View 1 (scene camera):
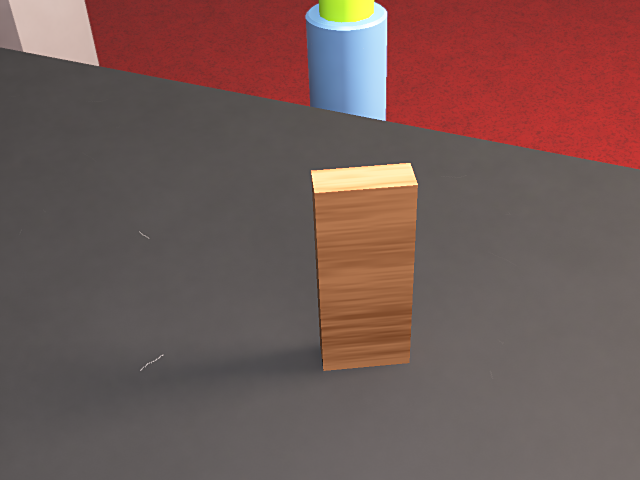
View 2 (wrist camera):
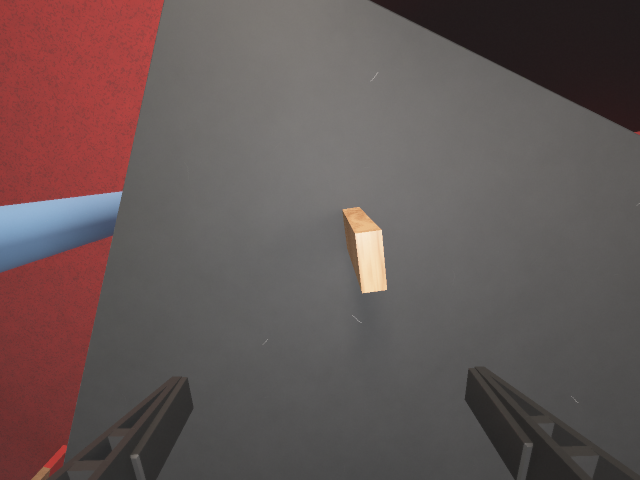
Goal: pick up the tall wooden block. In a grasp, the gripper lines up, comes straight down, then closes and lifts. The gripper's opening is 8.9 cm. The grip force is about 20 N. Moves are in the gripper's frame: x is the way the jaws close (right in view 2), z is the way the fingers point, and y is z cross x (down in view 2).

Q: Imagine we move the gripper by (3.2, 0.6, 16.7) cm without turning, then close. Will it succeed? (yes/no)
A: yes

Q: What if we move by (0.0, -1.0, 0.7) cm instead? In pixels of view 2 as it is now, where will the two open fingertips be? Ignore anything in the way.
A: (196, 351) and (457, 342)

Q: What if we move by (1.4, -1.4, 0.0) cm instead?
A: (227, 353) and (514, 343)

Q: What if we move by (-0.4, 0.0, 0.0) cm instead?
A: (178, 392) and (452, 383)

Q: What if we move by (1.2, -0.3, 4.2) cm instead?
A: (256, 314) and (445, 308)
